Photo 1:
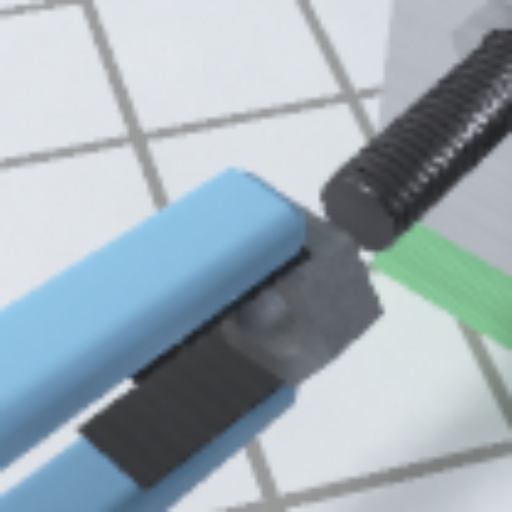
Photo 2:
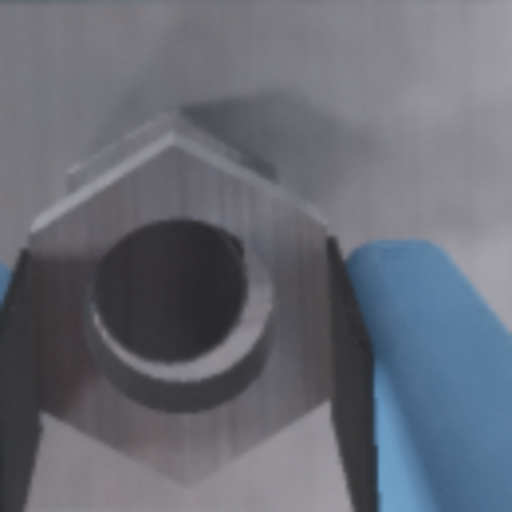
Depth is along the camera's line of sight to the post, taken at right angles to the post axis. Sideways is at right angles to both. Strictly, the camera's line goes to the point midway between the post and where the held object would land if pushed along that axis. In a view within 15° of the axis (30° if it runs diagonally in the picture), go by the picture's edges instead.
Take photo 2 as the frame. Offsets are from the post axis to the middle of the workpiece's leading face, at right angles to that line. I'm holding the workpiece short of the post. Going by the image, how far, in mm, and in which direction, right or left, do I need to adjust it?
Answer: 1 mm, left
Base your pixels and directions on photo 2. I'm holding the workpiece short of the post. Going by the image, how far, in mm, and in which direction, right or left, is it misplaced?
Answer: 1 mm, right
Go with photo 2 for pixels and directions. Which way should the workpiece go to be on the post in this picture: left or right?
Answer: left
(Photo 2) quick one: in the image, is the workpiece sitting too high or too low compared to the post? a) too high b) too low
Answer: a
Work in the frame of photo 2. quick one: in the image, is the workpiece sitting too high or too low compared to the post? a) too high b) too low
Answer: a
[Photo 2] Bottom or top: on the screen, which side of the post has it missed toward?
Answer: top
